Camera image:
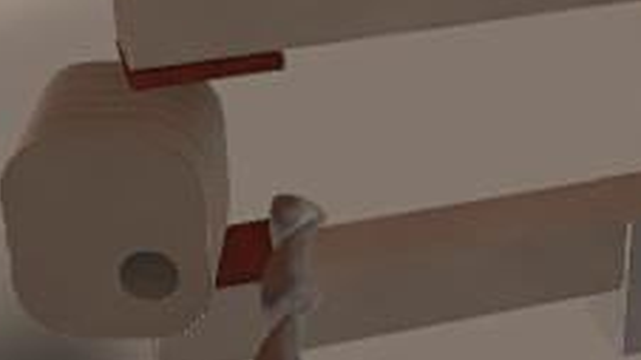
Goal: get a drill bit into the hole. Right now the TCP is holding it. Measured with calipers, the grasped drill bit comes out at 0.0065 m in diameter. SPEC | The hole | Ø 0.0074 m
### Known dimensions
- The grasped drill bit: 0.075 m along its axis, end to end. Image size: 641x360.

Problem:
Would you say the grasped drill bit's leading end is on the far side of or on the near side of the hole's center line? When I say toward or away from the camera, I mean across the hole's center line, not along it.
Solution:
near side
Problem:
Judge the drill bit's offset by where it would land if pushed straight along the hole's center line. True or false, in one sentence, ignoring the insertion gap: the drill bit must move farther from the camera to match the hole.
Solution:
True, it must move farther from the camera.
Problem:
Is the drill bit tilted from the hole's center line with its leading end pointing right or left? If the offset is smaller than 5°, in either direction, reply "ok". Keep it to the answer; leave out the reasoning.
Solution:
ok
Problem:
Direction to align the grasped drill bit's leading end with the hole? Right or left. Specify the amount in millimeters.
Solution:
15.4 mm left
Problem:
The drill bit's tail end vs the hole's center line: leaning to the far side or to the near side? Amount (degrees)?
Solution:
1° to the near side
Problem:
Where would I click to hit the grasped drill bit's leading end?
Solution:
[299, 207]
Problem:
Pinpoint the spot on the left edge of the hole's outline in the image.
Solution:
[119, 271]
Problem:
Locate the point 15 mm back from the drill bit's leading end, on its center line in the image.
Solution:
[292, 280]
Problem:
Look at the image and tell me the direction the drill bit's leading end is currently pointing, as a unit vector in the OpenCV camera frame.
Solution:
[-0.02, -0.44, 0.90]
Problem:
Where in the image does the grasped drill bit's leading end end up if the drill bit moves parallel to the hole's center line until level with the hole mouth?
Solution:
[302, 180]
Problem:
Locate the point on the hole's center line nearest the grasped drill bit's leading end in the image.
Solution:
[141, 307]
